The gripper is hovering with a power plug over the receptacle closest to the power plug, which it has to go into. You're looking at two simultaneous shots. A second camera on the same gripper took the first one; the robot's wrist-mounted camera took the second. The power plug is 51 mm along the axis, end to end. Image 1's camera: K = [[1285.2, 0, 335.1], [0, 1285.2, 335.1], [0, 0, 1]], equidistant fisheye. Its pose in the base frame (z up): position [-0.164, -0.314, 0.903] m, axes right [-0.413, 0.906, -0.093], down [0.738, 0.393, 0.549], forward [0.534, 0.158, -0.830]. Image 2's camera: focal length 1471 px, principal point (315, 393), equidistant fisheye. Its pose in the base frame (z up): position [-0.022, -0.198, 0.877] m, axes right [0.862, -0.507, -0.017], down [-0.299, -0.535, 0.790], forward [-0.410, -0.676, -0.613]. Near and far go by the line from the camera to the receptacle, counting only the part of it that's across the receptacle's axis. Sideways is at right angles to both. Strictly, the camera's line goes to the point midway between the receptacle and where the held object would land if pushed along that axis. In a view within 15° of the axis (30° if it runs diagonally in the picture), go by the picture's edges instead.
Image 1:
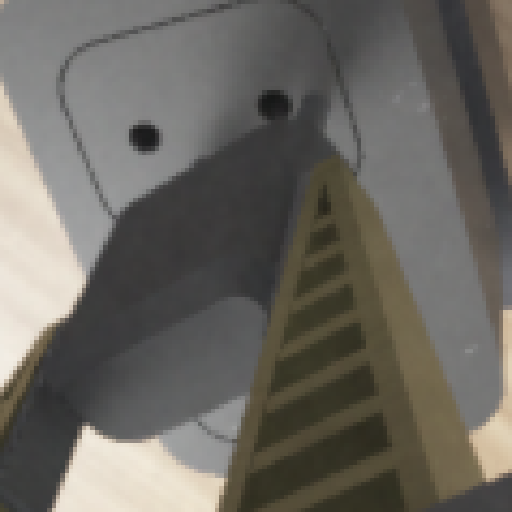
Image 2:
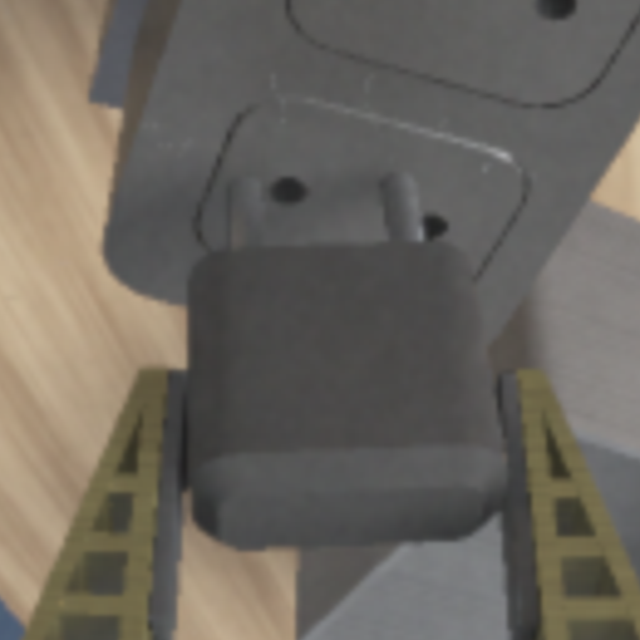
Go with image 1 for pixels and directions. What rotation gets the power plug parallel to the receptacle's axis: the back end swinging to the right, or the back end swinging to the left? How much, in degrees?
0°

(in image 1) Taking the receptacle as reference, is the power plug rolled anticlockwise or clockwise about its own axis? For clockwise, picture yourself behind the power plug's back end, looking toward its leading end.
anticlockwise

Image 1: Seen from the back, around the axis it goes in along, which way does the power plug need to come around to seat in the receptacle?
Clockwise

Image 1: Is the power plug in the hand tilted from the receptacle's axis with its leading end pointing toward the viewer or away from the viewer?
toward

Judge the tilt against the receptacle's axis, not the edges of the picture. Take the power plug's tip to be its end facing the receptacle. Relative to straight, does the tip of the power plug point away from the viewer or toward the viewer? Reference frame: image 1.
toward
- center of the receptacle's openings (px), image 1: (208, 122)
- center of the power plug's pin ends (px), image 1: (260, 137)
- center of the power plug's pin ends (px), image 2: (320, 183)
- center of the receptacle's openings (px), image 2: (359, 209)
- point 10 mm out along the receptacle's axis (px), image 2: (359, 267)
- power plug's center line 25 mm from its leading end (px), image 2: (334, 332)
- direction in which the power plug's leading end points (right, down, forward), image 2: [-0.06, -0.76, 0.64]
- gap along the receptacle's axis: 1.0 mm
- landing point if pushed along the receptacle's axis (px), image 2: (320, 178)
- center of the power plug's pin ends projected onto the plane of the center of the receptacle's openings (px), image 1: (261, 134)

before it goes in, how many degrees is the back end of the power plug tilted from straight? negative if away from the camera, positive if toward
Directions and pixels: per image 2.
+2°

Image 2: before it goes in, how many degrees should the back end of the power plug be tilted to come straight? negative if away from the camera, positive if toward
-2°
